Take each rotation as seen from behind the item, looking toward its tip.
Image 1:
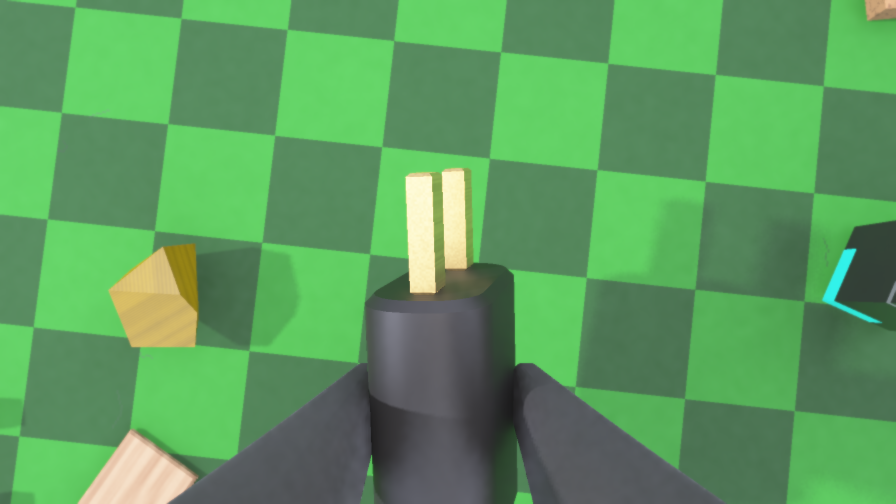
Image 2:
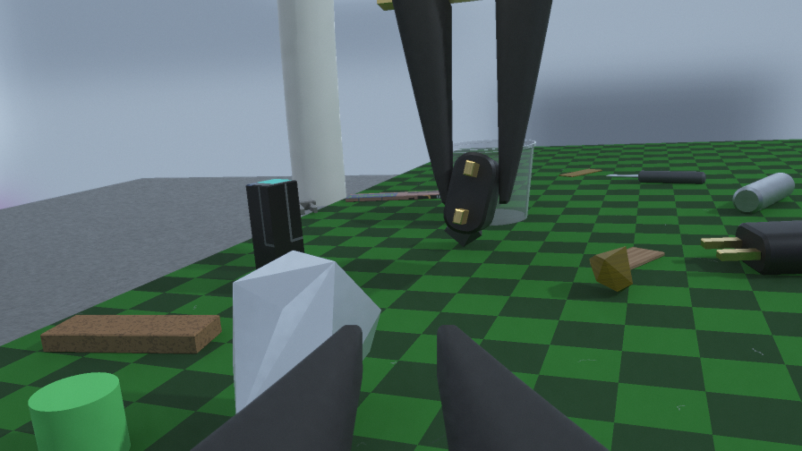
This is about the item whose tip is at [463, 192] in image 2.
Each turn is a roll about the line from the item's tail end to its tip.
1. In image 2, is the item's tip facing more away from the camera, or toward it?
Toward

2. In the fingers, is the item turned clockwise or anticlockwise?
Anticlockwise
